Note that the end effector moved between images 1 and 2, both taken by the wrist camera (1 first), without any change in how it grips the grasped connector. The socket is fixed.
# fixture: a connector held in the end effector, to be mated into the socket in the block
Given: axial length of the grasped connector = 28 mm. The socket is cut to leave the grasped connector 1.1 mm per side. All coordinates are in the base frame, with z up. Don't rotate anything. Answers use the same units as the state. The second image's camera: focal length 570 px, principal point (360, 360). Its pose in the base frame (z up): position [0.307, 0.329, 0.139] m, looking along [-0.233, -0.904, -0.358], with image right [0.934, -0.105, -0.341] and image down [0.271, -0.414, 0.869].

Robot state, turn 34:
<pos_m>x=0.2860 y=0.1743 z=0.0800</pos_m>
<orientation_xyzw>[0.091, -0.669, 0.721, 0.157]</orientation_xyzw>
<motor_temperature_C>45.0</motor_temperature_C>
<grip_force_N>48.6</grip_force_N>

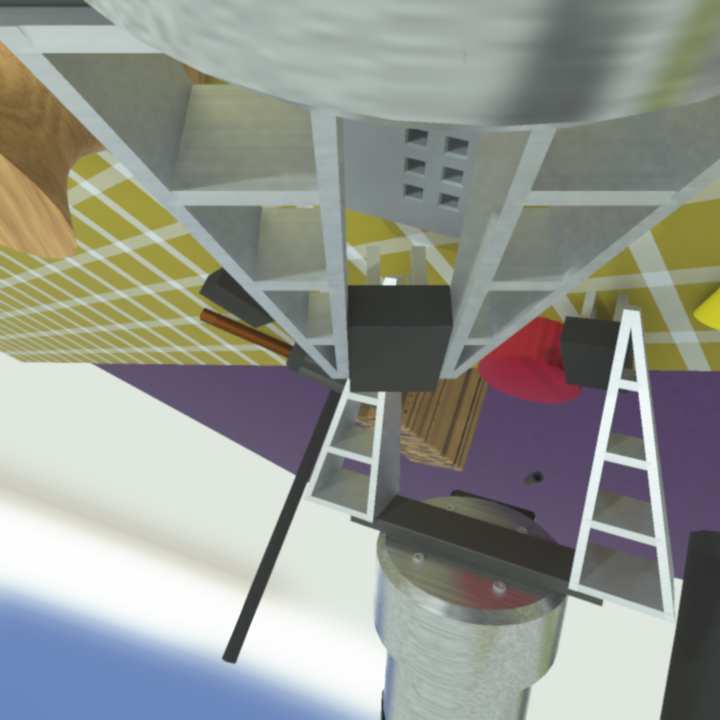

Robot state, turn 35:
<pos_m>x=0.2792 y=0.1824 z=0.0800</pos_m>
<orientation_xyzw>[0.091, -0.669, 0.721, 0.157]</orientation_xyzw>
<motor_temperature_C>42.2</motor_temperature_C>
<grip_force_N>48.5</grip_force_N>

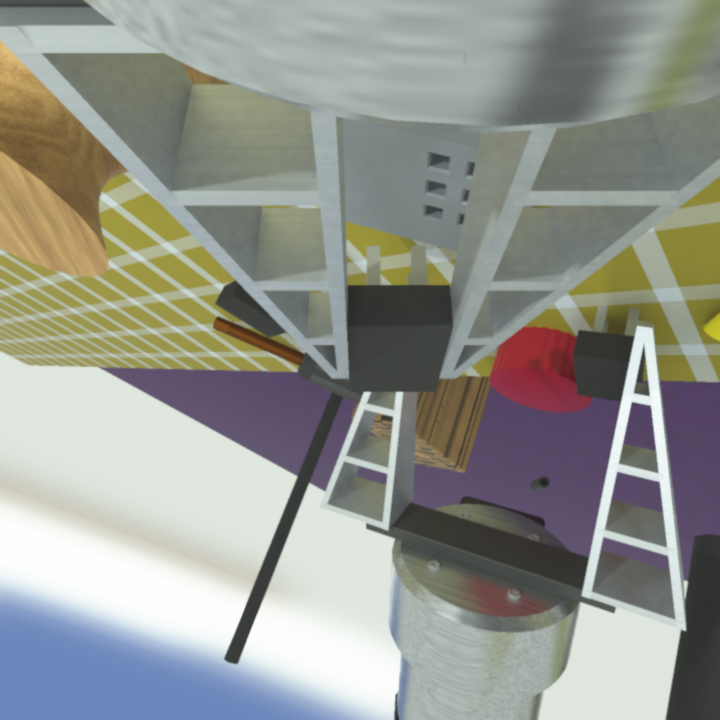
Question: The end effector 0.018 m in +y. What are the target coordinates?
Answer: x=0.2792 y=0.2004 z=0.0800
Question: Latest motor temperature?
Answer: 42.2 C
